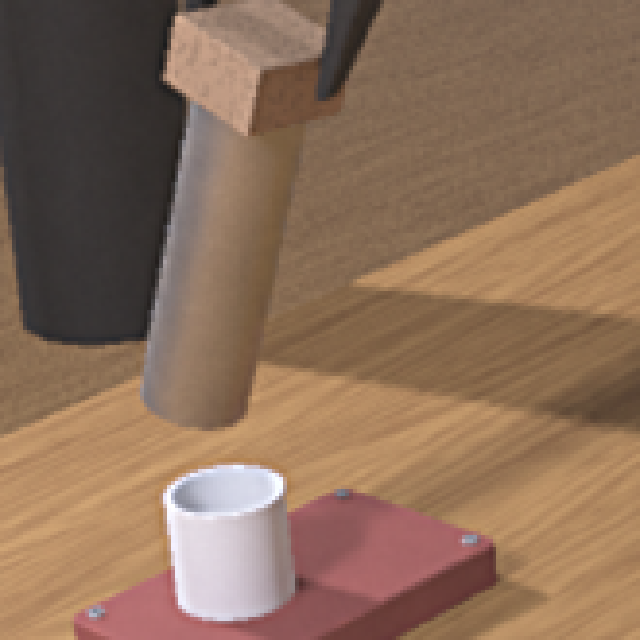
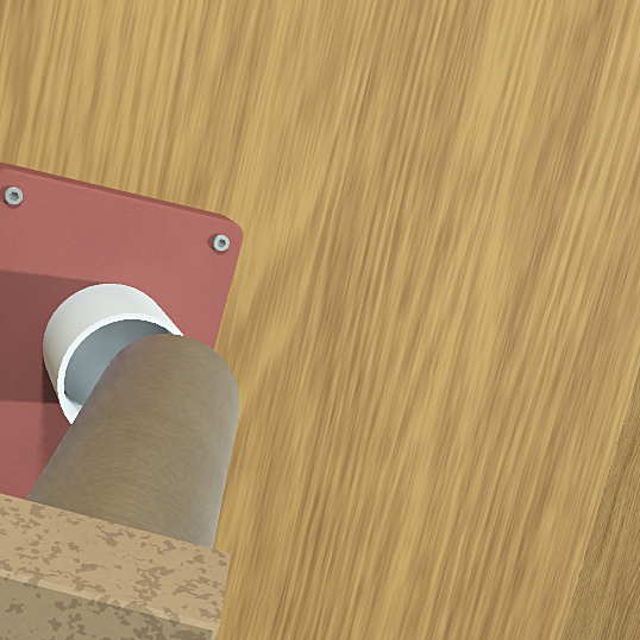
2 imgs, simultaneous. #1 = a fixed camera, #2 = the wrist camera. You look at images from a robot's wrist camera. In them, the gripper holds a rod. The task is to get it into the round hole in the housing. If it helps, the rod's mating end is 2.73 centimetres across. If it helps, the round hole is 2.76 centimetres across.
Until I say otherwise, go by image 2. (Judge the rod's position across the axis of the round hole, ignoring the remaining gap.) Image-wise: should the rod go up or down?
Down
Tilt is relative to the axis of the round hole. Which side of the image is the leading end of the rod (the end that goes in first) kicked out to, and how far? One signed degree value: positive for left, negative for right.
-19°
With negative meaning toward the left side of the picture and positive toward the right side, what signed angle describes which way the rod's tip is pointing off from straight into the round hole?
+19°
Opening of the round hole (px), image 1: (224,491)
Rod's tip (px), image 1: (194,398)
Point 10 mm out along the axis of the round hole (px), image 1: (220,454)
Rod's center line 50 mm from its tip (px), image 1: (228,224)
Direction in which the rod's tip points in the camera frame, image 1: [-0.18, 0.84, 0.52]
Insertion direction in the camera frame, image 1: [0.10, 0.93, 0.36]
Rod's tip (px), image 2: (168,402)
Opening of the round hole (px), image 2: (129,381)
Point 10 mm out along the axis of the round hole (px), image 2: (138,396)
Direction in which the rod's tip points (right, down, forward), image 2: [-0.01, -0.25, 0.97]
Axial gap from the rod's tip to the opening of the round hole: 26.5 mm
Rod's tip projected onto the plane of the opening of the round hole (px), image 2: (142,363)
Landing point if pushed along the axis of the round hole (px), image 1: (206,495)
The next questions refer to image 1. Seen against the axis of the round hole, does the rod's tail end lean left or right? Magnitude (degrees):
Right, 15°
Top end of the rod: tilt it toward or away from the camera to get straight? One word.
away
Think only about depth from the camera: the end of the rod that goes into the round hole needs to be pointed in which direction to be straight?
Toward the camera
